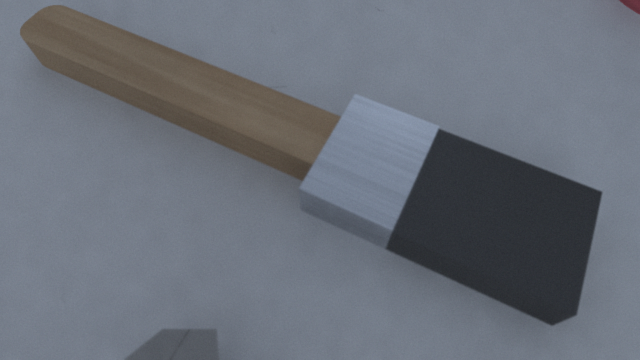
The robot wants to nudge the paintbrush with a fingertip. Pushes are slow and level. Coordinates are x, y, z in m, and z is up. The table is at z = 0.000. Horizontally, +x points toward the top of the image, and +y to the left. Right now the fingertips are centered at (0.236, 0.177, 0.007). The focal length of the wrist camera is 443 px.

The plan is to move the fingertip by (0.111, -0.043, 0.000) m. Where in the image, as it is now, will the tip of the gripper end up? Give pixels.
(361, 16)

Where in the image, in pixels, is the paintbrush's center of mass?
(311, 144)

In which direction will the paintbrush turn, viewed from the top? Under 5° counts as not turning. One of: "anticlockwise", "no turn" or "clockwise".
clockwise
